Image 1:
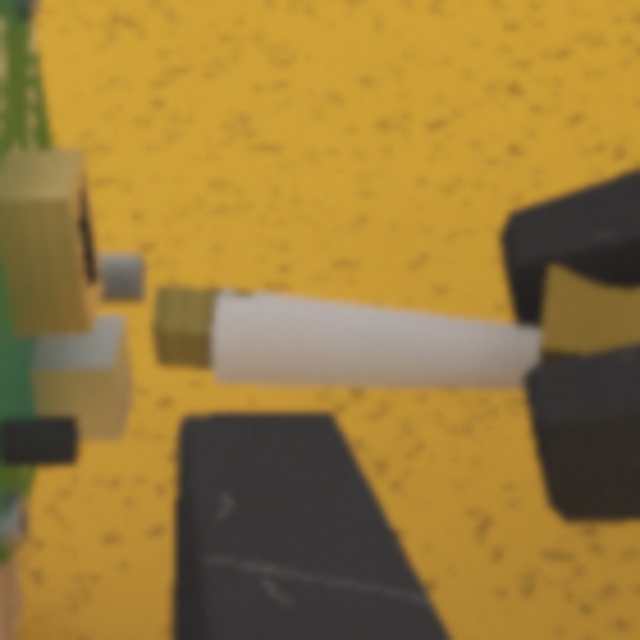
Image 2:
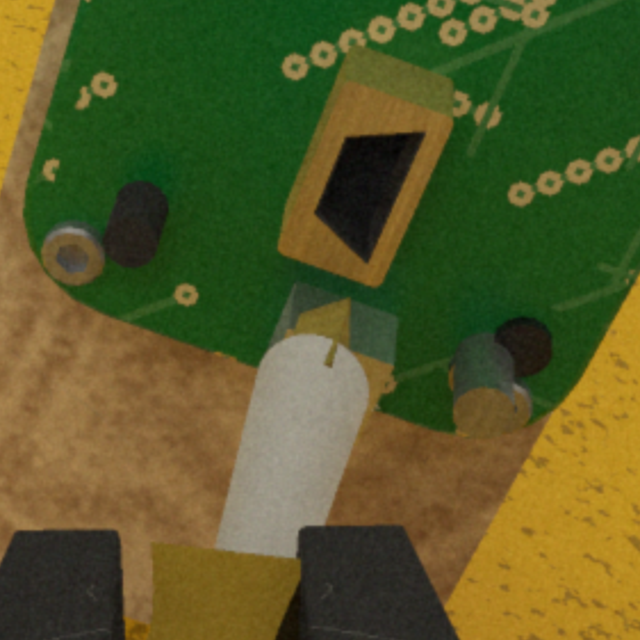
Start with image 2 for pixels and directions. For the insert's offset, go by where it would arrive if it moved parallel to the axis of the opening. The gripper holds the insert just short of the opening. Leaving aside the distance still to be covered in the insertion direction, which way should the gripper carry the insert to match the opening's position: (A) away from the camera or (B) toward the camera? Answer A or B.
B

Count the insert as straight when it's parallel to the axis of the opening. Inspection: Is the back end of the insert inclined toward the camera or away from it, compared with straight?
The back end is inclined 3° away from the camera.

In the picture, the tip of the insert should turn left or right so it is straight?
left

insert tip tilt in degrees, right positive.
5

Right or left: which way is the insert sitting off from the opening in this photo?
left

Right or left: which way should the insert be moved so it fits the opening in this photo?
right

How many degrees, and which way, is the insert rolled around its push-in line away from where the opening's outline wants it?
20° counterclockwise.
